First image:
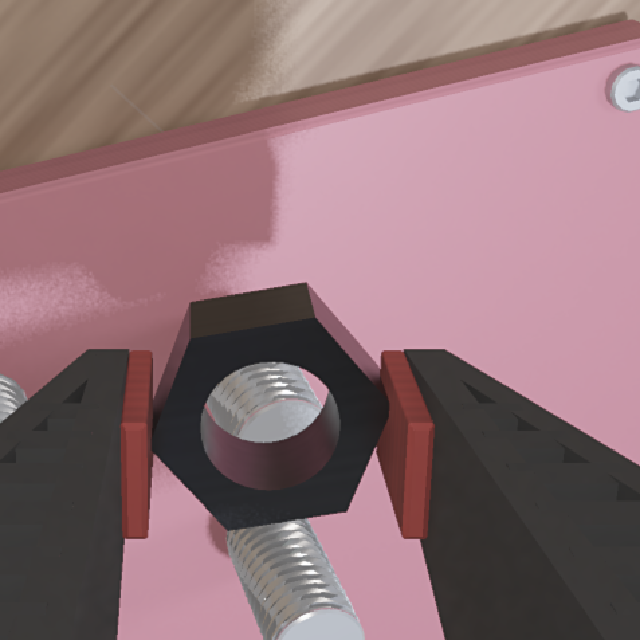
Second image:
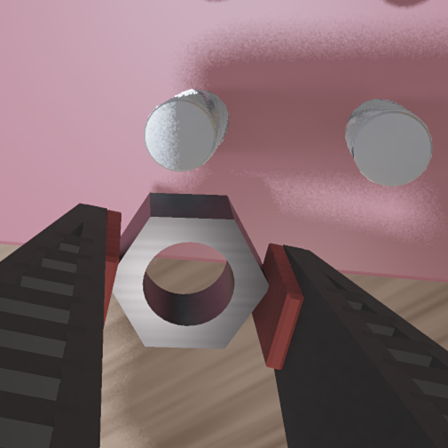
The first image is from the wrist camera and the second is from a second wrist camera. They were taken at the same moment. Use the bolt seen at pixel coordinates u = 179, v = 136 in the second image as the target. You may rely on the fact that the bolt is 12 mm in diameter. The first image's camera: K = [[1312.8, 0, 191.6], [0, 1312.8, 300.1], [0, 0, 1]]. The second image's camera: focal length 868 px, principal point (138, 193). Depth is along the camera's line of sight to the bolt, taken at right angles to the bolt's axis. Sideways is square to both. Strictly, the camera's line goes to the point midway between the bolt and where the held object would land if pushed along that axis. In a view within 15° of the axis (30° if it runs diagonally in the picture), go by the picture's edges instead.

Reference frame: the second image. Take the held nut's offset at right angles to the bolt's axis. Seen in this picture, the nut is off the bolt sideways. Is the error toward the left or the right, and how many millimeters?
Toward the right, 3 mm

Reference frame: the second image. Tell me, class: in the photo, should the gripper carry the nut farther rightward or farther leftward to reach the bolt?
It should carry it farther leftward.

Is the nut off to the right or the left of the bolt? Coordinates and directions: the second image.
It's off to the right.

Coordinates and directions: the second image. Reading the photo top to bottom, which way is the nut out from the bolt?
Toward the bottom

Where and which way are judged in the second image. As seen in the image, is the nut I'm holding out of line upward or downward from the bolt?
downward

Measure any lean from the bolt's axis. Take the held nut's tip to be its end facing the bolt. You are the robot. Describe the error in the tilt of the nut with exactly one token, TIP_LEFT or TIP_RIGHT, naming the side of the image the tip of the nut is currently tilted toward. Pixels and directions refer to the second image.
TIP_LEFT

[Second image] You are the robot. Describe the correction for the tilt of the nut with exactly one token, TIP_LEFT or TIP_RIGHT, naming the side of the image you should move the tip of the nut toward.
TIP_RIGHT

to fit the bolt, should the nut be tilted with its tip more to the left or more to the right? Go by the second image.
right

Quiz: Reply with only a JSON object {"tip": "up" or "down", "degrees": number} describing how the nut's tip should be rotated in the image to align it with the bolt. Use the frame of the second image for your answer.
{"tip": "down", "degrees": 8.4}

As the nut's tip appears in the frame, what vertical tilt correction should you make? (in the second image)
Tip tilted down
